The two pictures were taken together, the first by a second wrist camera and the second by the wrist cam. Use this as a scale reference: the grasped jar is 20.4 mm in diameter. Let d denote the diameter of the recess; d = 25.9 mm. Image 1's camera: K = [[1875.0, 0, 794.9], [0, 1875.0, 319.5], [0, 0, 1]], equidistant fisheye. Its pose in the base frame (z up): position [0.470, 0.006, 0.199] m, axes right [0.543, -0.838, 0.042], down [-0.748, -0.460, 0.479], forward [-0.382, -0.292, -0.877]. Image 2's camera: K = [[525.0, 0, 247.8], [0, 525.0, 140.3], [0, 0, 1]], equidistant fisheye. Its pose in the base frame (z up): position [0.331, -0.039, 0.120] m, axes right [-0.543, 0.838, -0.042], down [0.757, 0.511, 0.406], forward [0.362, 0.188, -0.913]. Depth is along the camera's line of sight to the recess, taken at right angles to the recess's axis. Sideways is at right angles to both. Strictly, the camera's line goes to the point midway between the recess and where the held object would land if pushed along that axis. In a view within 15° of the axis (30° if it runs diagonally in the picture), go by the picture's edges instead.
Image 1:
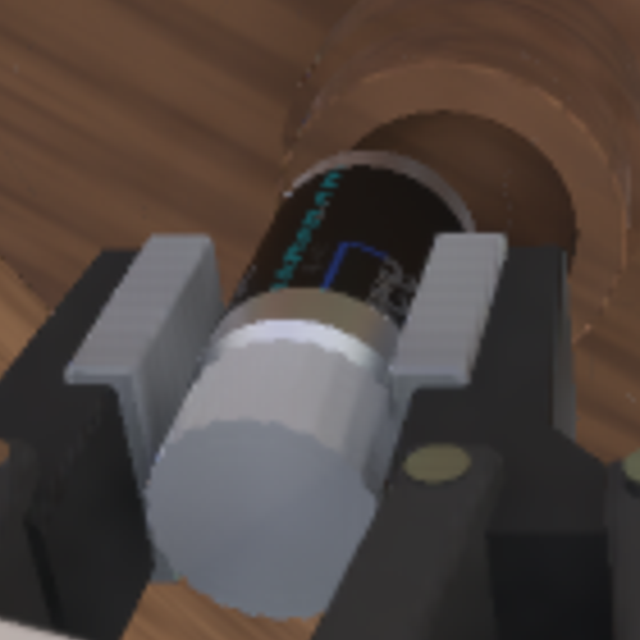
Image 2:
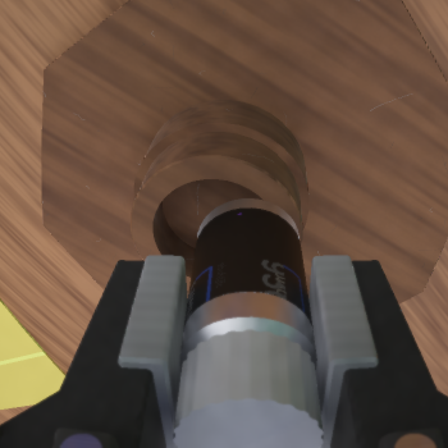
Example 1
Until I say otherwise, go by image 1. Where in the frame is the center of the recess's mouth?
(448, 230)

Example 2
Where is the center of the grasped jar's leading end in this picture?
(380, 234)

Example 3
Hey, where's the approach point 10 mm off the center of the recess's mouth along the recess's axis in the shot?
(435, 276)

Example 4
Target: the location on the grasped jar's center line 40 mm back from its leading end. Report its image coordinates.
(288, 457)

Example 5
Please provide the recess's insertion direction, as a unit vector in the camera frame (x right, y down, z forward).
[-0.04, -0.48, 0.88]

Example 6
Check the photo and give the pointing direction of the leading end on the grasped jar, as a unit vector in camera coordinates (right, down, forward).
[0.00, -0.49, 0.87]

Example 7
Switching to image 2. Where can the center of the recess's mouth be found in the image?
(215, 234)

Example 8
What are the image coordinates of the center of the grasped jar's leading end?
(248, 237)

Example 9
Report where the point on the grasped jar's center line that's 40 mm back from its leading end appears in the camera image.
(248, 390)

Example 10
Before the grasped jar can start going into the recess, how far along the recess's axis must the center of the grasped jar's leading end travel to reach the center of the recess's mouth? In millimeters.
0.5 mm

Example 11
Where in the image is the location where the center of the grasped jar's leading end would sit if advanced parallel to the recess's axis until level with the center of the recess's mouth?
(248, 235)

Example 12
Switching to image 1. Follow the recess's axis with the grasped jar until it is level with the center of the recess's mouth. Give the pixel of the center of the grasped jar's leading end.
(381, 232)

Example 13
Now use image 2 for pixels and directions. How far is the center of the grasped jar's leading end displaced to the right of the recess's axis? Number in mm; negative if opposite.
6.8

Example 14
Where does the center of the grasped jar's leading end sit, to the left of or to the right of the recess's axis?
Right

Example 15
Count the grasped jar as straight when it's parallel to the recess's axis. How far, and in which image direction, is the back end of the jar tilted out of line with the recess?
2° to the right

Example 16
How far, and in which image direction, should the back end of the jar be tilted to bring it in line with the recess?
2° to the left
